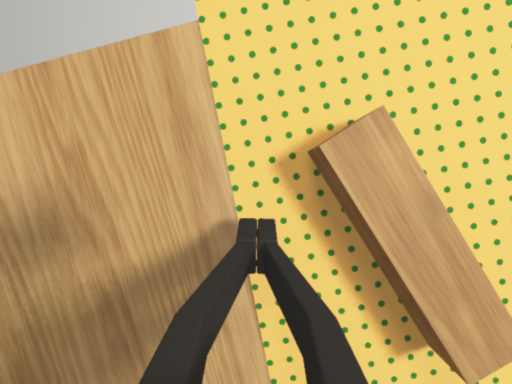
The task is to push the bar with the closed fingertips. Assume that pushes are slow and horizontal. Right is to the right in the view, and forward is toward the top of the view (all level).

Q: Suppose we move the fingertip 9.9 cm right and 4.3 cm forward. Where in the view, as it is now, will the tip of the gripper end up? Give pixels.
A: (440, 156)

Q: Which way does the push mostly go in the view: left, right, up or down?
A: right

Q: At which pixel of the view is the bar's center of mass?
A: (409, 242)

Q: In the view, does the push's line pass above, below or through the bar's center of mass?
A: Above it

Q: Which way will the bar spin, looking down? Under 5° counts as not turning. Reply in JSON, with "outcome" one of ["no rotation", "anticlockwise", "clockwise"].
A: {"outcome": "clockwise"}
